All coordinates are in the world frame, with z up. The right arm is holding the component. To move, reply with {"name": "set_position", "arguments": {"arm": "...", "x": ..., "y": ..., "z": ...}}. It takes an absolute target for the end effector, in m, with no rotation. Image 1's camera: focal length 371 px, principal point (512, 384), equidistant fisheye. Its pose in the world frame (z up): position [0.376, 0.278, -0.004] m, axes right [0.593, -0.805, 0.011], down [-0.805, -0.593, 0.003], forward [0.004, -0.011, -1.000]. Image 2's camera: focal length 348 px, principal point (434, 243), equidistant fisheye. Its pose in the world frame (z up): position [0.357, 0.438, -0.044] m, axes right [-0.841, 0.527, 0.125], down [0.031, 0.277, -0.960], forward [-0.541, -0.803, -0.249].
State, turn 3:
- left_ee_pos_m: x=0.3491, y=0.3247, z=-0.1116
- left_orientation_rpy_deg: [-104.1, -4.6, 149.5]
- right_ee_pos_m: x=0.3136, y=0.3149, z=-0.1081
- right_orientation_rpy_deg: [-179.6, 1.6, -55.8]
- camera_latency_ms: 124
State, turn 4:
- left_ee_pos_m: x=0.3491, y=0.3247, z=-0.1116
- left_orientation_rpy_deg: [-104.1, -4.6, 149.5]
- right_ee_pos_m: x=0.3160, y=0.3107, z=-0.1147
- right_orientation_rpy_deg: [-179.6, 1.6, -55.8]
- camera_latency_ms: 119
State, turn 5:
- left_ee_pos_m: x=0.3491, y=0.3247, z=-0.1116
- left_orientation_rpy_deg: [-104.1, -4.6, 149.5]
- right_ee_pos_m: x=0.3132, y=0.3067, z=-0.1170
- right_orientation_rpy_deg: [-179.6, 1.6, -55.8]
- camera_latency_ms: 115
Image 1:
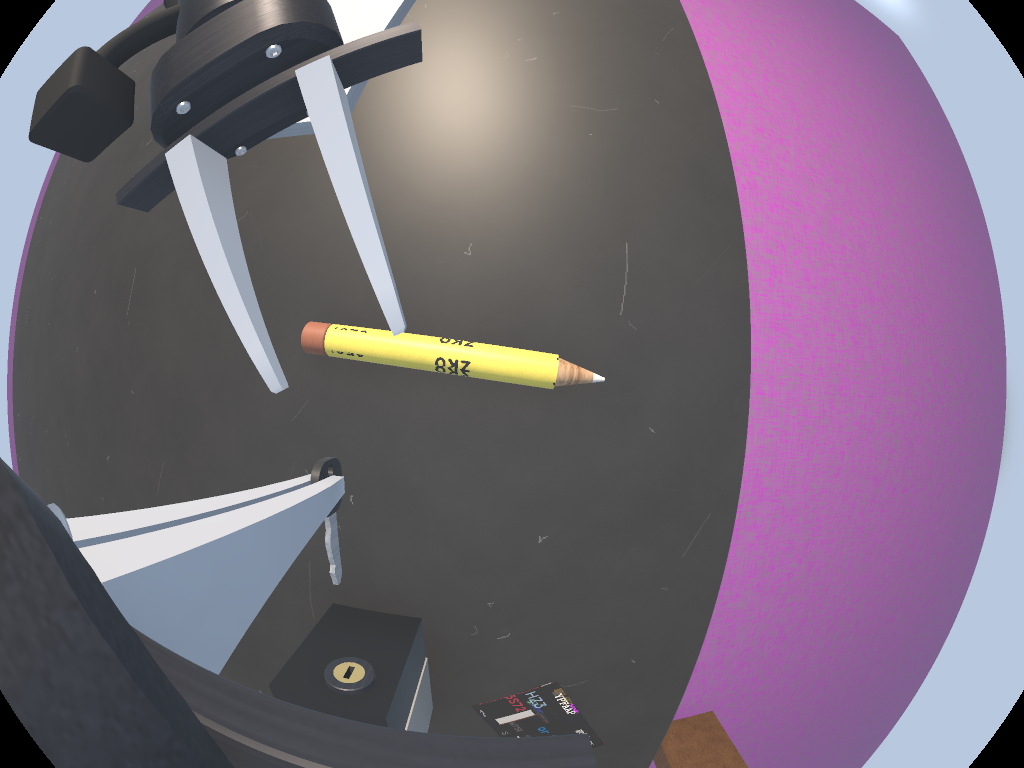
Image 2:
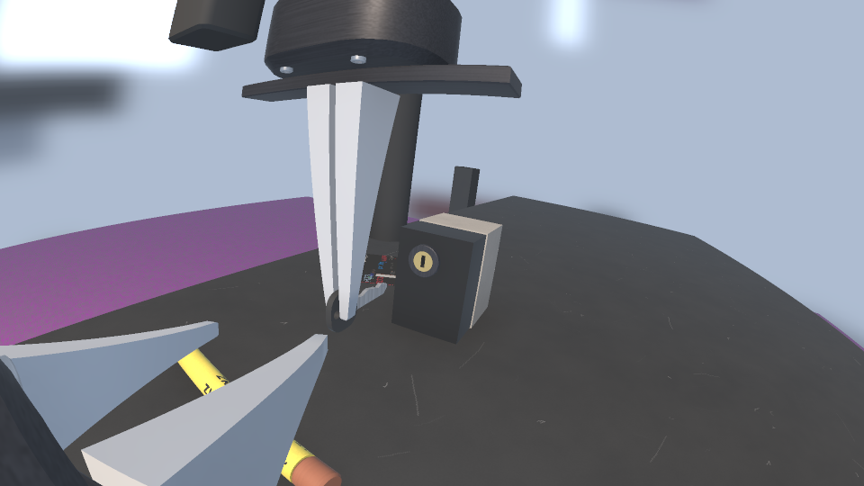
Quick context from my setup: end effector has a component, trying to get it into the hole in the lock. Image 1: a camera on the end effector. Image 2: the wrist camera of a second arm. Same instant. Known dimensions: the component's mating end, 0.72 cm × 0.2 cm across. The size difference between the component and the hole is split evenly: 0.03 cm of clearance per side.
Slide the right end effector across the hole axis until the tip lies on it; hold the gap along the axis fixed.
{"name": "set_position", "arguments": {"arm": "right", "x": 0.3127, "y": 0.3075, "z": -0.1143}}
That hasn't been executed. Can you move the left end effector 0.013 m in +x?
{"name": "set_position", "arguments": {"arm": "left", "x": 0.3621, "y": 0.3247, "z": -0.1116}}
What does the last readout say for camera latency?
115 ms
